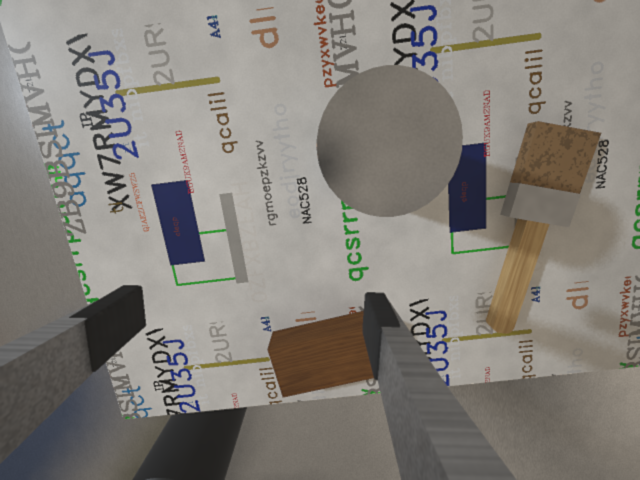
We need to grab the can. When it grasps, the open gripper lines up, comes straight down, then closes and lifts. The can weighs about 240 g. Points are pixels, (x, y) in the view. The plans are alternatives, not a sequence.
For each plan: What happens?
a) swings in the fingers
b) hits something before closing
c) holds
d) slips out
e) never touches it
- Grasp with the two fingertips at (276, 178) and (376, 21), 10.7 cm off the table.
d
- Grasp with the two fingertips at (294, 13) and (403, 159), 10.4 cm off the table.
b
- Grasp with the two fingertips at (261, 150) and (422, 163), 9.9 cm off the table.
b
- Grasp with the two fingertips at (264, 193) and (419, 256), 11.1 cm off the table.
e
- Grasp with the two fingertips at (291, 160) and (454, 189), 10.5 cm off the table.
c
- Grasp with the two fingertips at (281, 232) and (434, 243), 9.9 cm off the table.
e
